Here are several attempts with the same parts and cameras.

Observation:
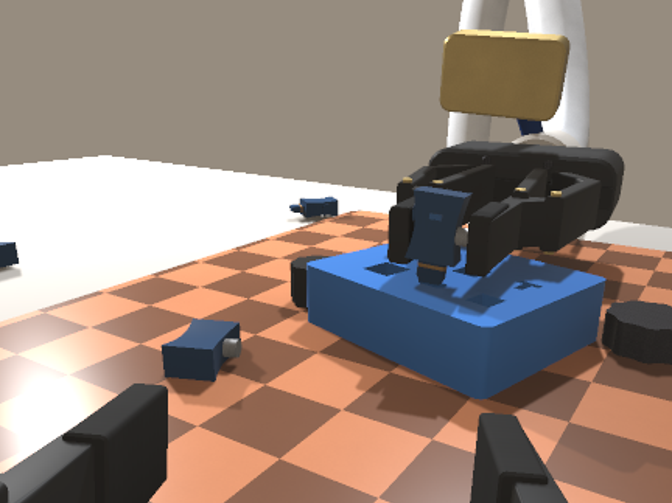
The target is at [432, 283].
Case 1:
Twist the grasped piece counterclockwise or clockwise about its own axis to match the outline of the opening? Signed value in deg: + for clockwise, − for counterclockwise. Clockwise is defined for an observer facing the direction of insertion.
26
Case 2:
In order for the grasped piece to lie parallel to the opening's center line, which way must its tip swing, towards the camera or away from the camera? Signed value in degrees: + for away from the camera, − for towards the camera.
1
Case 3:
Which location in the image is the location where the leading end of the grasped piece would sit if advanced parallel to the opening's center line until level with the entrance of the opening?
[429, 284]

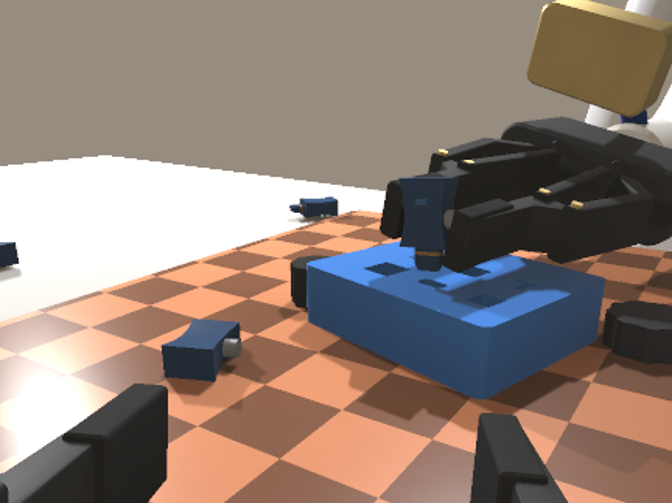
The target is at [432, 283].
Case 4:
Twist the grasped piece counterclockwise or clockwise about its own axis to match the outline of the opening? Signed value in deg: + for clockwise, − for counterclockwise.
15
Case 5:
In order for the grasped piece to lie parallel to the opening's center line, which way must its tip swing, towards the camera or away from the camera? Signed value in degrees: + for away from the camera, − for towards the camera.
6
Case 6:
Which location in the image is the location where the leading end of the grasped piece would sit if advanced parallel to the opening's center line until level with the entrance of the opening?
[428, 283]

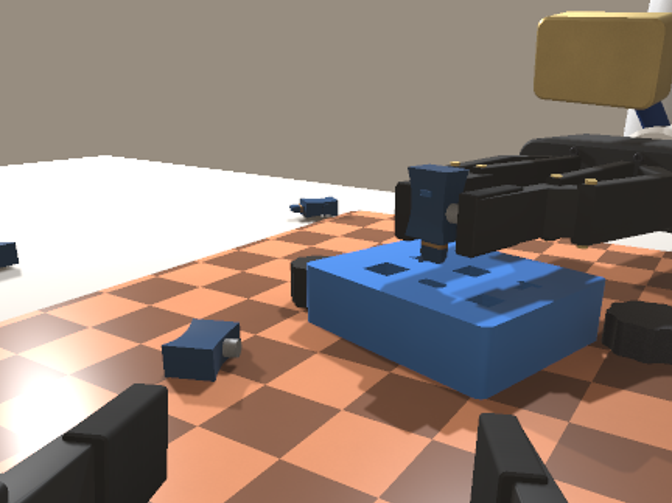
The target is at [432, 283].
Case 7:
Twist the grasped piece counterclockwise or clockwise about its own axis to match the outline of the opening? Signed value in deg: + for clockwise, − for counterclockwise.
0
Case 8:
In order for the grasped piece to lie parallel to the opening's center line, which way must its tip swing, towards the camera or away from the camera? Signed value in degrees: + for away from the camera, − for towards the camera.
0
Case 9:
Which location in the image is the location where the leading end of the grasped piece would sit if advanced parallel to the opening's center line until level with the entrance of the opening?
[432, 283]

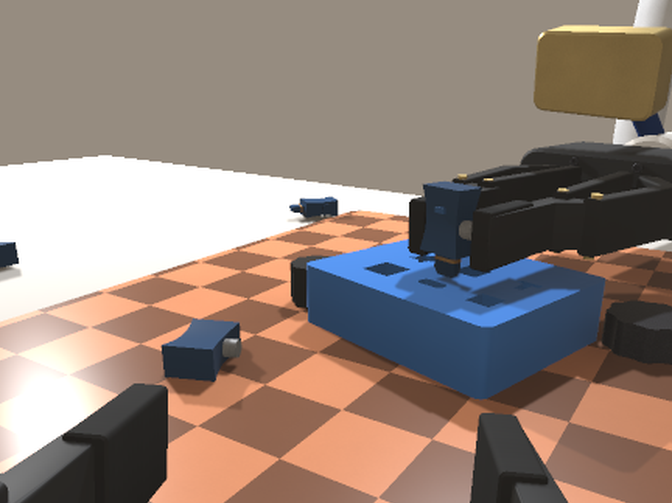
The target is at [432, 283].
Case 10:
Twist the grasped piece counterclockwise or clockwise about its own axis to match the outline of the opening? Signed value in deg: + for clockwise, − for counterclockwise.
-3
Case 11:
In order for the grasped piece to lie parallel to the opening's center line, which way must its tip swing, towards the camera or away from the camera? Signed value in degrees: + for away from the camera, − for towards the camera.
0
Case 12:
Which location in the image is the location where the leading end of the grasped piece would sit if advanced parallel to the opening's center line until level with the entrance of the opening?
[446, 278]

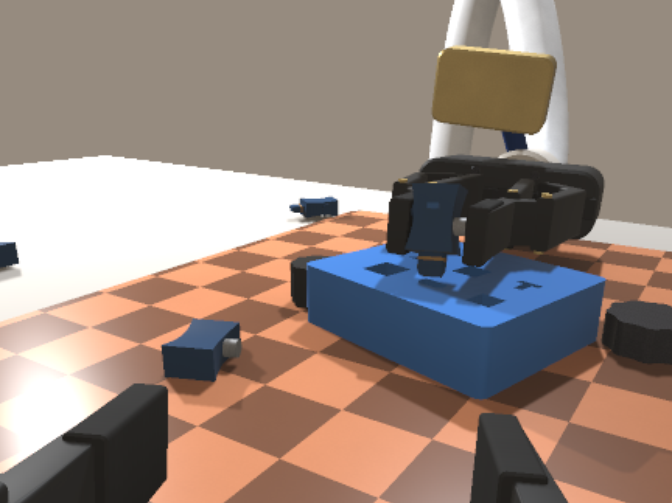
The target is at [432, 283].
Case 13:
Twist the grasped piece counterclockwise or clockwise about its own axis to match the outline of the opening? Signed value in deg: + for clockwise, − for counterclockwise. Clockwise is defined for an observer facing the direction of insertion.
21
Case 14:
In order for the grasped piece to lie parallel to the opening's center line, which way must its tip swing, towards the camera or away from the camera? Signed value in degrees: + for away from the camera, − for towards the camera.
21
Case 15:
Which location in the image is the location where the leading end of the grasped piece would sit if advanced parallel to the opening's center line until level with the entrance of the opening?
[430, 282]

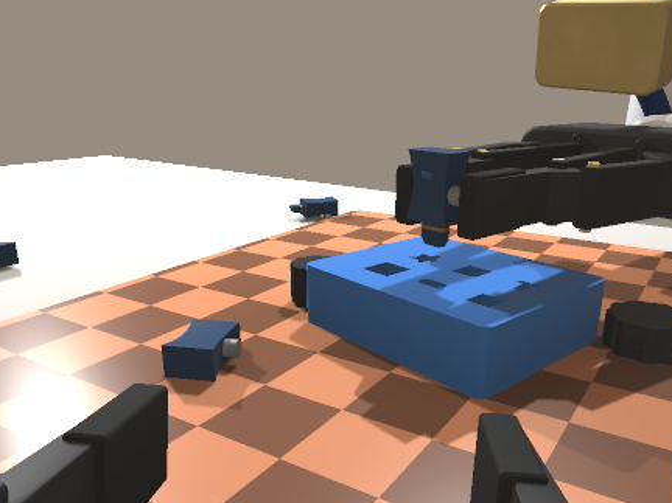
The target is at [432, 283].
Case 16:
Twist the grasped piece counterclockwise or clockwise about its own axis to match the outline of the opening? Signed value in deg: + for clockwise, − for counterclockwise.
0
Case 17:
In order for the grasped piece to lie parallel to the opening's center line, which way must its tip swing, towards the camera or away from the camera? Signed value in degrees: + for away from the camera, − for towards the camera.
0
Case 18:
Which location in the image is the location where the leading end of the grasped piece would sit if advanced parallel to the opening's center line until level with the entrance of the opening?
[432, 283]

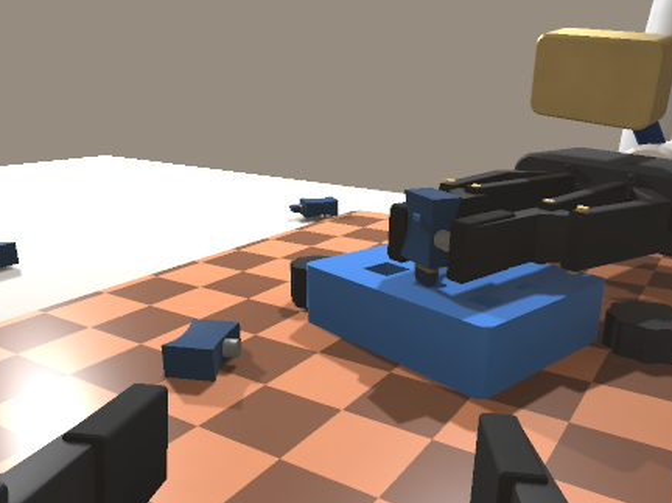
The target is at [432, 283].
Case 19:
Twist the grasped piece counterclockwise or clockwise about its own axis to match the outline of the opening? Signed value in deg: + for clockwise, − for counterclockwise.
-13
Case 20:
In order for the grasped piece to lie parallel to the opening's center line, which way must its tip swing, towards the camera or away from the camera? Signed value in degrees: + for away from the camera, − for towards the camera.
-1
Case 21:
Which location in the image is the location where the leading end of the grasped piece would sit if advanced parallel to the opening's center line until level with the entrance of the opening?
[425, 284]

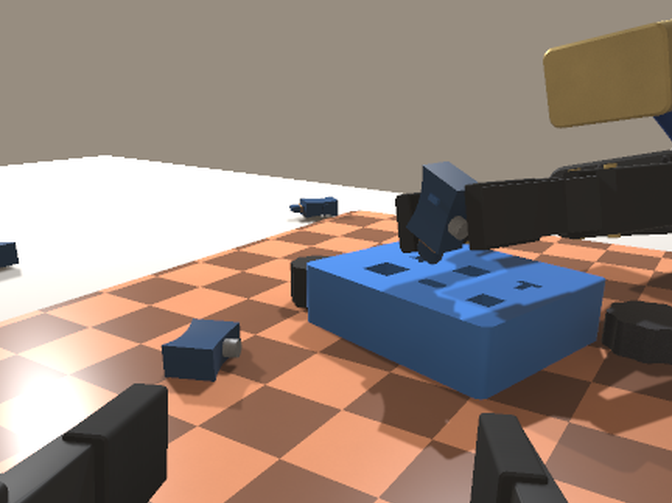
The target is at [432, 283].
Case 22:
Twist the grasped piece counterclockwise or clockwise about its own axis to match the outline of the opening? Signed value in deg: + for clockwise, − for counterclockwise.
-6
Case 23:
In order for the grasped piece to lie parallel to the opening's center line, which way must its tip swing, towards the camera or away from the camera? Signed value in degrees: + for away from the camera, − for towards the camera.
-17
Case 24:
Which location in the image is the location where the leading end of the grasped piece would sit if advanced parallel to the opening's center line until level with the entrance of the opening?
[426, 284]
